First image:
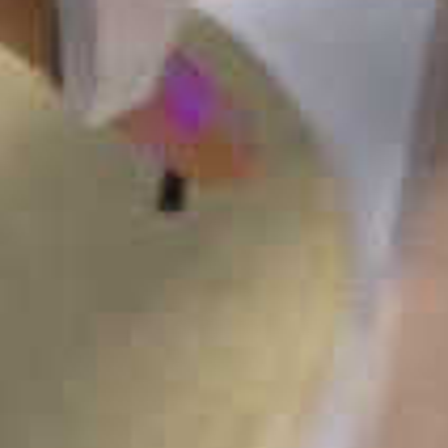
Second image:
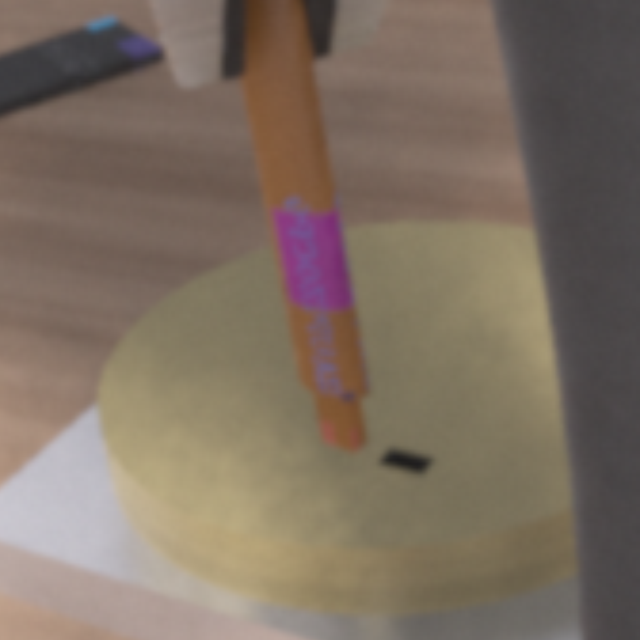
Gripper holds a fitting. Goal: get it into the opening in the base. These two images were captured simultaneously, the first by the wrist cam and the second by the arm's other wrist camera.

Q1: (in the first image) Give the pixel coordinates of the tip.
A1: (245,164)
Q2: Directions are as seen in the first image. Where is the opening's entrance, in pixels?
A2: (173,188)
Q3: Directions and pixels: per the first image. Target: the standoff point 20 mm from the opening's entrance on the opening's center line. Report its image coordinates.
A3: (86,104)
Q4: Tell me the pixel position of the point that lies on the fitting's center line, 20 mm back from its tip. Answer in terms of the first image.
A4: (152,91)
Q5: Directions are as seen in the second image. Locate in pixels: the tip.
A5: (345,442)
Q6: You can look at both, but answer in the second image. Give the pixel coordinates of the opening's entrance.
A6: (406,461)
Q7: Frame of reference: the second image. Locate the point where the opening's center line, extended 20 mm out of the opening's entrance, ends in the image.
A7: (387,261)
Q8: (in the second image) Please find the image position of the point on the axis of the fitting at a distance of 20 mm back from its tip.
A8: (304,223)
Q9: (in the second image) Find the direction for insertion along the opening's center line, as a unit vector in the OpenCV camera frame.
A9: [0.16, 0.83, 0.54]
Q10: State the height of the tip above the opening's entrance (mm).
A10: 8
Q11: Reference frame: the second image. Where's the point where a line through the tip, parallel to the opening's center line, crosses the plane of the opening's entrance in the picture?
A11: (354,518)
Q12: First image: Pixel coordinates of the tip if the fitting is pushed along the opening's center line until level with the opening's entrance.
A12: (274,196)
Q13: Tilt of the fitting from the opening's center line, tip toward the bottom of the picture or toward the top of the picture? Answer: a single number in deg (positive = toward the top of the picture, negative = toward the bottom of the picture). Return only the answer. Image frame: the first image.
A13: 4
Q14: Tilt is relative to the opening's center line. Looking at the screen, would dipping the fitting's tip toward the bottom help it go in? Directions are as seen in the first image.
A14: Yes
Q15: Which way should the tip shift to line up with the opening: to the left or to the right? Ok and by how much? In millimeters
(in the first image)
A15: 9 mm left
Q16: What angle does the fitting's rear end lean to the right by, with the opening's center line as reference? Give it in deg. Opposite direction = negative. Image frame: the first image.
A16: -2
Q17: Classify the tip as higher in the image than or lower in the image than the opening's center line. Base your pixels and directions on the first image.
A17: lower
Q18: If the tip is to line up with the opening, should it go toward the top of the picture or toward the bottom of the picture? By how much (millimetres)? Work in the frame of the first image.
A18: 2 mm up
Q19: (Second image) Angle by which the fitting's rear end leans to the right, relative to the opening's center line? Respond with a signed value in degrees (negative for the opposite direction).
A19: -3
